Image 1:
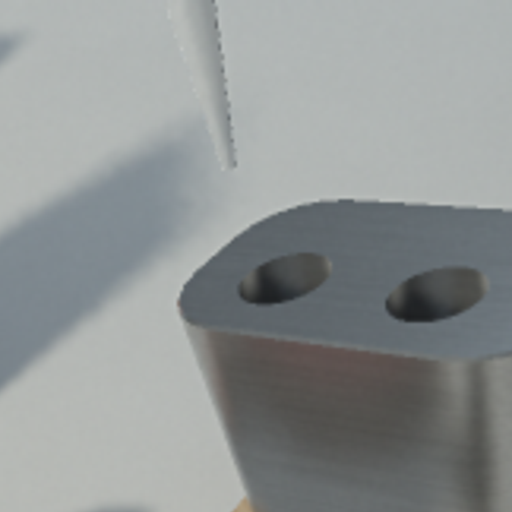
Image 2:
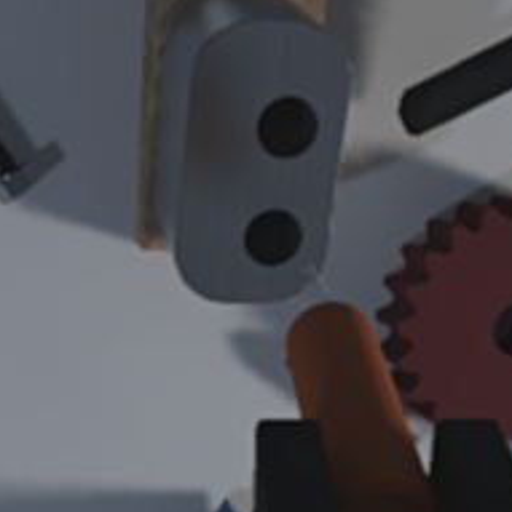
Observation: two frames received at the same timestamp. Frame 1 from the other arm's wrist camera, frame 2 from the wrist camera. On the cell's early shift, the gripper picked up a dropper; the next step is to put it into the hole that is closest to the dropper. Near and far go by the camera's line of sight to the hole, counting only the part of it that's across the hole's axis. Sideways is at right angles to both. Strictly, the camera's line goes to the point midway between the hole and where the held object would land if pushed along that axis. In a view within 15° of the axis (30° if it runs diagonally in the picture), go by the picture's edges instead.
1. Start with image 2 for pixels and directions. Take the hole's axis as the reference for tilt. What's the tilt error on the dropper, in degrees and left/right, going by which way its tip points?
6° right

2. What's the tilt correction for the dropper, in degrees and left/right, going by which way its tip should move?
6° left

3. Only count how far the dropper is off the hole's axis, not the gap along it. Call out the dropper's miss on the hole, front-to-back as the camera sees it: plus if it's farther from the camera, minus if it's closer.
+2 mm

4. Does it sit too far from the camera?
Yes.
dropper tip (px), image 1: [229, 167]
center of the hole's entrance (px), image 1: [285, 278]
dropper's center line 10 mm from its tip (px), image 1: [205, 66]
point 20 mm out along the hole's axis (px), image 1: [232, 104]
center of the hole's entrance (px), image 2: [273, 238]
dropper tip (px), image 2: [308, 267]
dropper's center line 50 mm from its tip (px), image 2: [345, 397]
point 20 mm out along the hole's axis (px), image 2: [296, 278]
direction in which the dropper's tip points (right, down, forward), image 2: [-0.03, -0.52, 0.85]
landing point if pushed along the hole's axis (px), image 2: [290, 238]
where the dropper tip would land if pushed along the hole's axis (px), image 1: [268, 293]

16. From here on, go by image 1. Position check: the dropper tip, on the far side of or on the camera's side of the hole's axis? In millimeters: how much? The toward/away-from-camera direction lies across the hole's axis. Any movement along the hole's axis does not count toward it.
camera's side, 2 mm

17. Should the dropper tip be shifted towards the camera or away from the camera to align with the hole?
away
